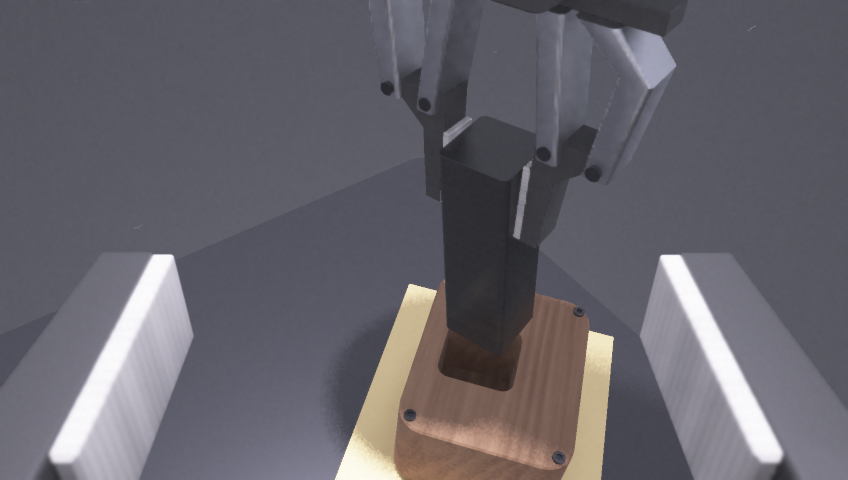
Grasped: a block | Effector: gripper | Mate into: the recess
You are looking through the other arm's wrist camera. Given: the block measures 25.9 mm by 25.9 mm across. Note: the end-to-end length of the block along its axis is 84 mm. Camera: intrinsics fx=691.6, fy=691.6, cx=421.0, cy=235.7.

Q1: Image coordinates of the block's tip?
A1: (489, 320)

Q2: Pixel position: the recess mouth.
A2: (481, 352)

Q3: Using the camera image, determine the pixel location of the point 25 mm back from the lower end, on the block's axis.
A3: (491, 276)

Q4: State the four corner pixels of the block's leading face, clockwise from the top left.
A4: (481, 286), (535, 313), (499, 357), (444, 326)

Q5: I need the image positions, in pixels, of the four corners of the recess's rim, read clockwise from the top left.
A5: (453, 314), (524, 333), (511, 394), (435, 373)

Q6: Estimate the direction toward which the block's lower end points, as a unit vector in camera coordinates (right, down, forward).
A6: [0.05, 0.72, 0.69]

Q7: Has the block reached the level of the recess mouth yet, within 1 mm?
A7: No

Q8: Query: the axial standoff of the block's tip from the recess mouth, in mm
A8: 18.5

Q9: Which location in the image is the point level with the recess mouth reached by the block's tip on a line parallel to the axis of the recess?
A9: (483, 347)

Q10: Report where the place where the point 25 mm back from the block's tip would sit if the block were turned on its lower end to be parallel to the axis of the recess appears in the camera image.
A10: (500, 278)

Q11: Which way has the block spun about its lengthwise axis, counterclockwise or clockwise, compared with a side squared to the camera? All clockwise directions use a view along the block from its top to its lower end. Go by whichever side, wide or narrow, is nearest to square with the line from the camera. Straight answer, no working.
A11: Clockwise

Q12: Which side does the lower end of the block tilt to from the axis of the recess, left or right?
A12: Right

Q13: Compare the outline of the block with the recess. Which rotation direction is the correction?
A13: Counterclockwise

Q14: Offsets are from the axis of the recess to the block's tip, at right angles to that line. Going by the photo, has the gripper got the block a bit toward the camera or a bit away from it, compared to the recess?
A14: A bit away from the camera, 2.8 mm.

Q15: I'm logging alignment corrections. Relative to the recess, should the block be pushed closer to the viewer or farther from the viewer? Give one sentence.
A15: It should be pushed closer to the viewer.
